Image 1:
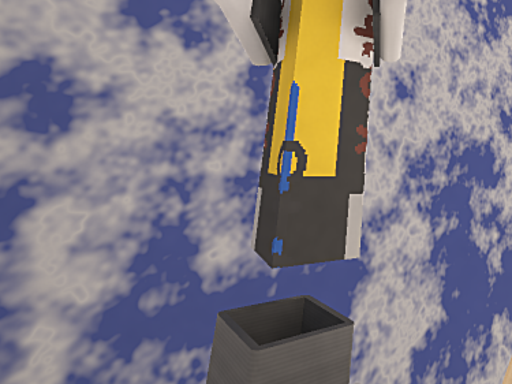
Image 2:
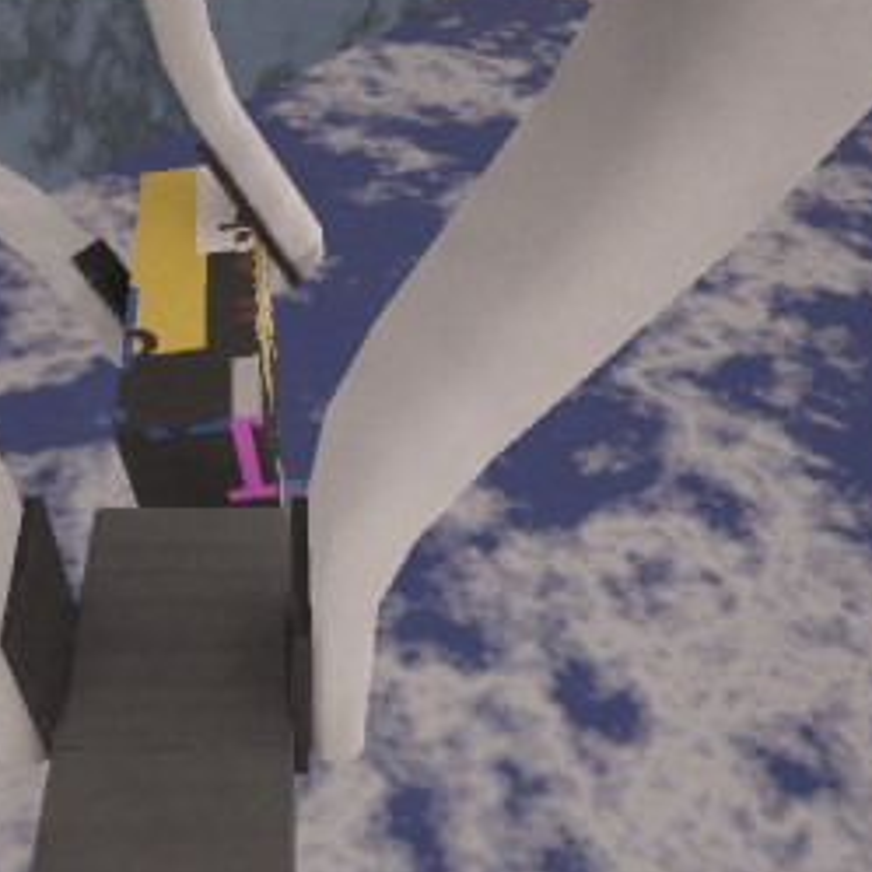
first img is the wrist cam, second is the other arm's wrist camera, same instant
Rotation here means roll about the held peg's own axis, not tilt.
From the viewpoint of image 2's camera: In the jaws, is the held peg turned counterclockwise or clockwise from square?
Clockwise
